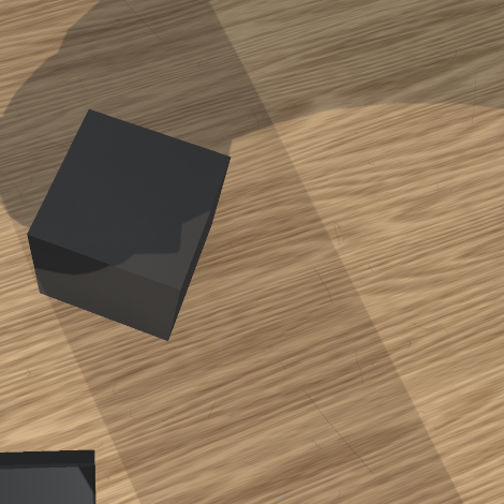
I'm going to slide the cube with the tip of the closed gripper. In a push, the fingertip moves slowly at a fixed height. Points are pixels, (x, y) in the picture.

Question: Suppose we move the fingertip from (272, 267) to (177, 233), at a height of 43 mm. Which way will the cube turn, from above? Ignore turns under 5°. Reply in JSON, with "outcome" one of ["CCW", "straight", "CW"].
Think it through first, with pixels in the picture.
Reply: In the picture, it goes mostly left.
The center of mass is at (129, 228). Projected to the push's height, it's at (130, 216).
The push's line passes through the center of mass.
Pushing left, through the center of mass, slides it with almost no turn.
Answer: {"outcome": "straight"}
